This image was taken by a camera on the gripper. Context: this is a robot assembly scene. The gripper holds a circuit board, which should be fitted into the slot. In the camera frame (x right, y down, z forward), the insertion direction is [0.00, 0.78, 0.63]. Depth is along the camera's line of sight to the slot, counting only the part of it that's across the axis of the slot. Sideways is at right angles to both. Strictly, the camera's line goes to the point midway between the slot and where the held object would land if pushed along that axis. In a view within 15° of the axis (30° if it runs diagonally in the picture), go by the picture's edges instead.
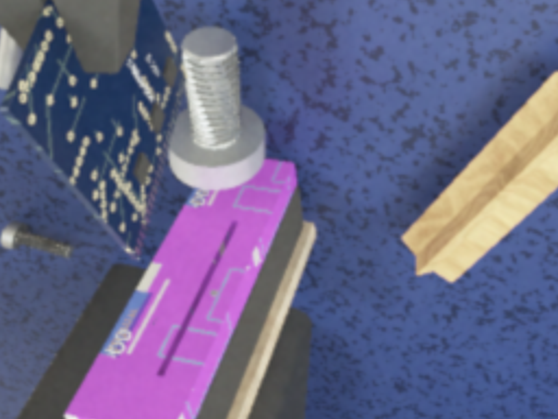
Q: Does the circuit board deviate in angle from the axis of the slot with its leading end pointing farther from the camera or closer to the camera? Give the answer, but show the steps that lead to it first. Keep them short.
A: Leading end at (162, 160)
30 mm back along its center line: (122, 95)
If it were straight, that would be at (136, 67)
The difference has a component of 18.8 px closer to the camera
At about 2.6 px/mm, that's 18.8 / 2.6 = 7.2 mm
Its rear end leans asin(7.2 / 30) = 14° that way, so its leading end points farther from the camera
So: Farther

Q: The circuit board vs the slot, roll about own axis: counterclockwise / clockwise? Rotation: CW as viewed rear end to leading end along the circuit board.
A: Counterclockwise

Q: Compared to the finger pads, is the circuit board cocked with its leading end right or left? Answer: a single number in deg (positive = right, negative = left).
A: 1

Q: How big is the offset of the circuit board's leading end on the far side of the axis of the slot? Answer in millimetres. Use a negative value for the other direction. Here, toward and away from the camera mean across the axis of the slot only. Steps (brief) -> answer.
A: Leading end at (162, 160), slot at (201, 291)
Gap along the axis ≈ 47.3 mm
Pushed straight in, it lands at (195, 273)
Its miss has a component of 18.4 px farther from the camera
Scale that way ≈ 2.7 px/mm
Offset = 18.4 / 2.7 = 6.8 mm
So: 6.8

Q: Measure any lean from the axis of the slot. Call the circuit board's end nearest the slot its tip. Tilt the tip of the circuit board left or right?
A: Left

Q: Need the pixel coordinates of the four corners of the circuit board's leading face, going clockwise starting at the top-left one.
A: (182, 77), (188, 77), (139, 257), (133, 256)

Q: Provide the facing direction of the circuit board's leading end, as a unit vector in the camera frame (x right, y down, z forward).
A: [0.04, 0.57, 0.82]

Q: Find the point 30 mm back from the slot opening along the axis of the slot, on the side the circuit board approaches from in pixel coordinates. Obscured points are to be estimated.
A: (182, 223)

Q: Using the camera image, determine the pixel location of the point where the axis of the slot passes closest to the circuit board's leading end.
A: (169, 177)

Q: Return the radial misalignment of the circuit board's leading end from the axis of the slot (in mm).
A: 6.8
